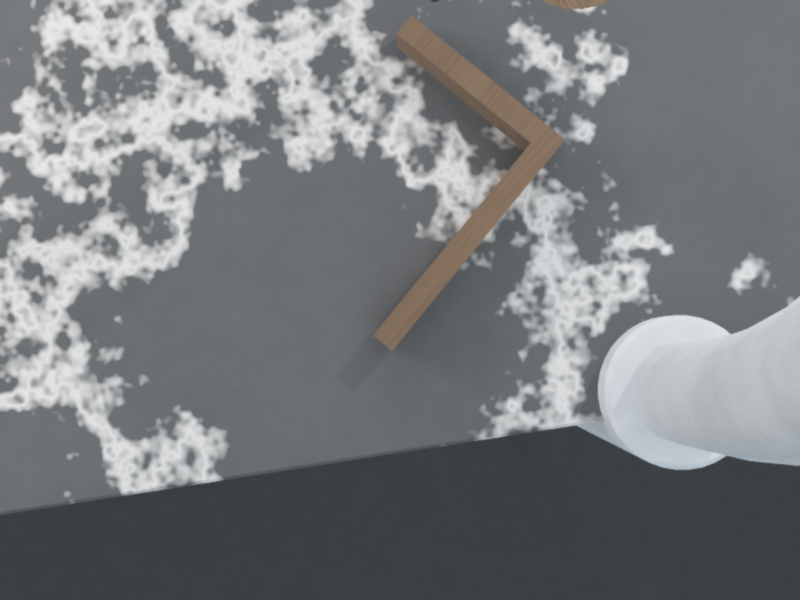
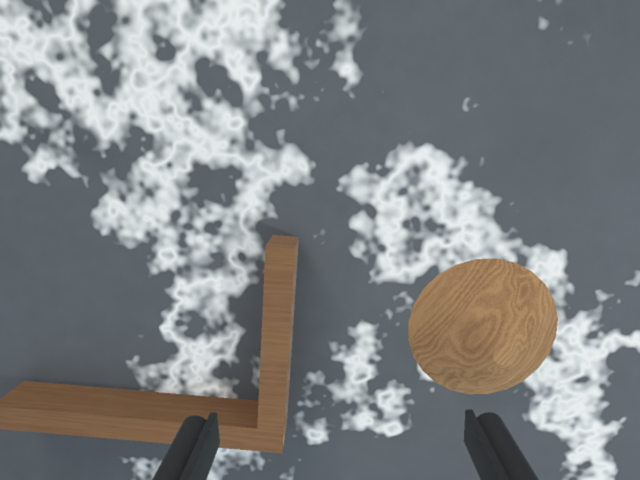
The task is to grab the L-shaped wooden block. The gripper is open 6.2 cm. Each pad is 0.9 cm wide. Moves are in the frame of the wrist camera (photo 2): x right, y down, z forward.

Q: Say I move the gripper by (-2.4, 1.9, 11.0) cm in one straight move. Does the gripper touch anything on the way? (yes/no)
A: no
